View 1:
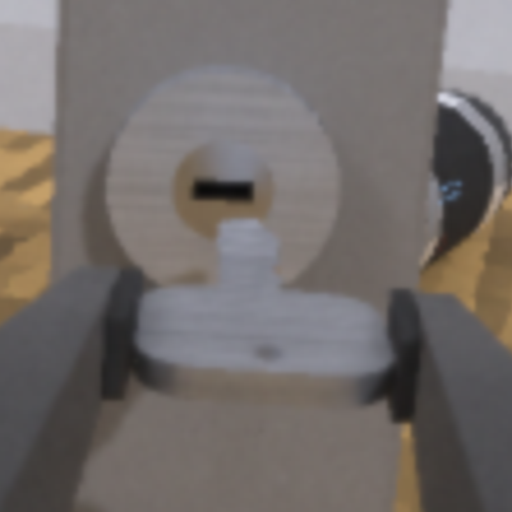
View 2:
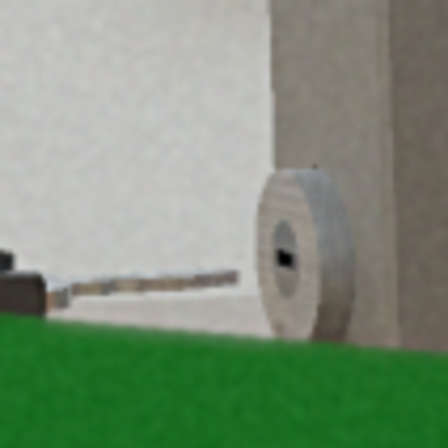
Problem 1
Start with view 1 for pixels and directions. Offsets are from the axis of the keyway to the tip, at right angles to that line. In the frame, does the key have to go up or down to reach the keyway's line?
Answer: It has to go up in the frame.
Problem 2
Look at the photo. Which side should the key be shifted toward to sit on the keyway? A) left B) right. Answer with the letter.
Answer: A
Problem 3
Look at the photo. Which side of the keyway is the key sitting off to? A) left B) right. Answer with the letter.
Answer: B
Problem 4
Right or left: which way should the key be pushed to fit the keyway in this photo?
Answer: It should be pushed to the left.
